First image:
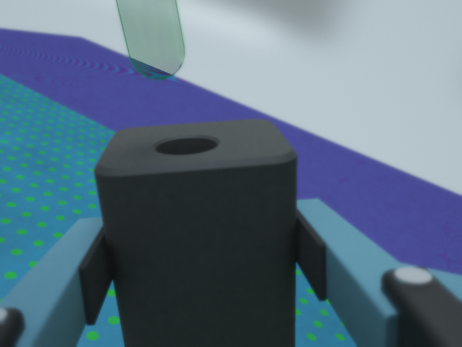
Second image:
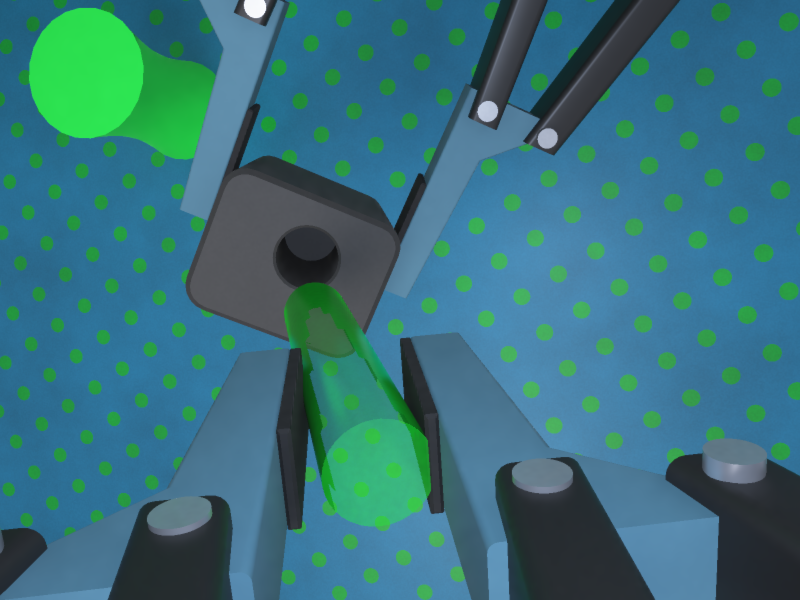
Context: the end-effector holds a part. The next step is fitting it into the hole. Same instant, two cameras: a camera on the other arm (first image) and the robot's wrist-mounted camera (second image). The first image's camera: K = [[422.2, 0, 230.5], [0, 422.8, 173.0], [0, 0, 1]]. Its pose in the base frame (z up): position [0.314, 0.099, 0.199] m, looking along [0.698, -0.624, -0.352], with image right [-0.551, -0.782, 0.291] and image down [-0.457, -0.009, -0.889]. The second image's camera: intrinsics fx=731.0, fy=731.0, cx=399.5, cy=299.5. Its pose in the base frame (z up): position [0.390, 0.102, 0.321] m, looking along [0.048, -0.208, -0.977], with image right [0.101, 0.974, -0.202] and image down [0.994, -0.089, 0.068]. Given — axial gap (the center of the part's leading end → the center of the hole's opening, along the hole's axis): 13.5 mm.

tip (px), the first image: (162, 78)
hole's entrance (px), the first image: (186, 144)
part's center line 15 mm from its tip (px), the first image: (147, 5)
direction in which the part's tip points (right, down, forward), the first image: [0.14, 0.90, 0.42]
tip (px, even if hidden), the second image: (312, 306)
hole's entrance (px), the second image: (307, 258)
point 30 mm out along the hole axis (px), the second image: (301, 289)
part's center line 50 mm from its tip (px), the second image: (346, 390)
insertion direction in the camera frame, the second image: [-0.09, -0.24, 0.97]
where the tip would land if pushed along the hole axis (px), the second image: (314, 291)
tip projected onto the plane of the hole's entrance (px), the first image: (168, 137)
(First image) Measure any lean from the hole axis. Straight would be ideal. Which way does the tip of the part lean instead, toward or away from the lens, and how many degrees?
Away from the lens, 3°
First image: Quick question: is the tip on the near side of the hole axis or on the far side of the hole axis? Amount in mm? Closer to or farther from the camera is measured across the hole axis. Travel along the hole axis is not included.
far side, 6 mm
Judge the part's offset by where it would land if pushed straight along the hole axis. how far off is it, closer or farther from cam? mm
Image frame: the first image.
farther, 6 mm
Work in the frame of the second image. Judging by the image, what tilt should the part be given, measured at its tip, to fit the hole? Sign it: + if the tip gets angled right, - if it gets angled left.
7°
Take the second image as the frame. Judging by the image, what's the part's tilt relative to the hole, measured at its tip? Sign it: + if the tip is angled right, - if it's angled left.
-7°
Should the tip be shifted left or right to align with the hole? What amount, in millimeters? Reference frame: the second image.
left, 1 mm
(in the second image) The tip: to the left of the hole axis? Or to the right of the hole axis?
right
